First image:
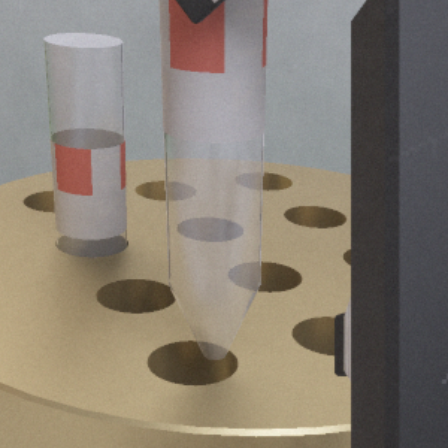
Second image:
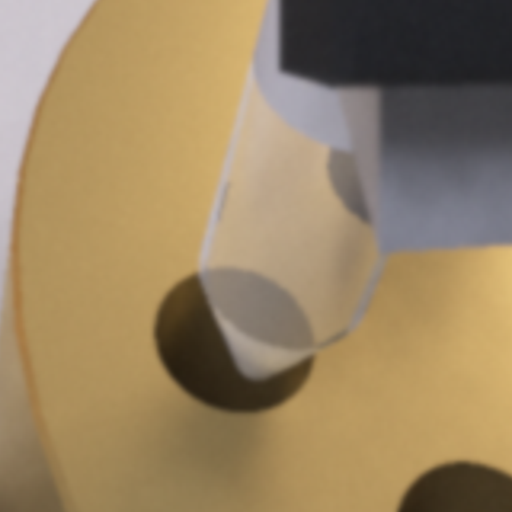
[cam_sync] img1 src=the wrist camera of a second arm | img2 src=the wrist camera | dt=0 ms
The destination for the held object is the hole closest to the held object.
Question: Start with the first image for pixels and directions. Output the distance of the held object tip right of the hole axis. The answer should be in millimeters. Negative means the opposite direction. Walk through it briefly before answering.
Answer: Tip at [214, 354], hole at [193, 362]
Gap along the axis ≈ 2.4 mm
Pushed straight in, it lands at [214, 362]
Its miss has a component of 21.5 px right
Scale that way ≈ 3.73 px/mm
Offset = 21.5 / 3.73 = 5.8 mm
So: 5.8
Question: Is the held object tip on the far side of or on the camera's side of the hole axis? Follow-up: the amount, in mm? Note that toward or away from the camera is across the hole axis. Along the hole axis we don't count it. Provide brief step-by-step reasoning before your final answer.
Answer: The first image: tip at [214, 354], hole at [193, 362]
The second image: tip at [256, 361], hole at [234, 337]
Let g be the gap along the axis, d the offset away from the first image's camera, and s the offset to the right in the first image
s ≈ 5.8 mm
In the first image it looks 2.1 mm out along the axis: 0.87 g + 0.49 d - 0.01 s = 2.1
In the second image it looks 4.0 mm across the axis (right is positive): 0.74 d + 0.68 s = 4.0
Solving: g = 2.4 mm, d = 0.1 mm
So: Far side, 0.1 mm
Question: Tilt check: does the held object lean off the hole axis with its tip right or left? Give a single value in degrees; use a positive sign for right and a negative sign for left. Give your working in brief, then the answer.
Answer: Tip at [214, 354]
50 mm back along its center line: [214, 171]
If it were straight, that would be at [221, 172]
The difference has a component of 7.1 px left
At about 4.19 px/mm, that's 7.1 / 4.19 = 1.7 mm
Its rear end leans asin(1.7 / 50) = 2° that way, so its tip points right
So: 2
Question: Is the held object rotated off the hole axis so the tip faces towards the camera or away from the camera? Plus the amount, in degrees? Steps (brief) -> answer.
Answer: If it were straight, the held object would be seen about 61° from end-on
It's seen about 62° from end-on
Its rear end leans 62 - 61 = 1° away from the camera, so its tip points towards the camera
So: Towards, 1°
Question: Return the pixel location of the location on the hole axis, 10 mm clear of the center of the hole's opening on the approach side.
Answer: [193, 329]
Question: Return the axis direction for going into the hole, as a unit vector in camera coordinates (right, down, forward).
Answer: [-0.07, 0.86, 0.51]
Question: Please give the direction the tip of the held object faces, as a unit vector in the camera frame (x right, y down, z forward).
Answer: [-0.04, 0.86, 0.50]
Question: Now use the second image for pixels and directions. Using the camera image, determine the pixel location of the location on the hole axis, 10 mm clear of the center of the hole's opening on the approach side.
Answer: [247, 299]
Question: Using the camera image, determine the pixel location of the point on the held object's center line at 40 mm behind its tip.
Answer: [314, 185]
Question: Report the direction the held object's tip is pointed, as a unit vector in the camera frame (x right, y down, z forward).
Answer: [-0.15, 0.76, 0.64]
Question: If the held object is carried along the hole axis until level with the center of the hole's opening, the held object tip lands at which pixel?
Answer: [252, 370]
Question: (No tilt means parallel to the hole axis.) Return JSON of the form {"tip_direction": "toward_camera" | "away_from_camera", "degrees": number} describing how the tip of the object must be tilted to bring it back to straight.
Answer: {"tip_direction": "away_from_camera", "degrees": 2}
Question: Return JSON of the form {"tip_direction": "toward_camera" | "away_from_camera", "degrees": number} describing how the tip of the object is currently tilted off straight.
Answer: {"tip_direction": "toward_camera", "degrees": 2}
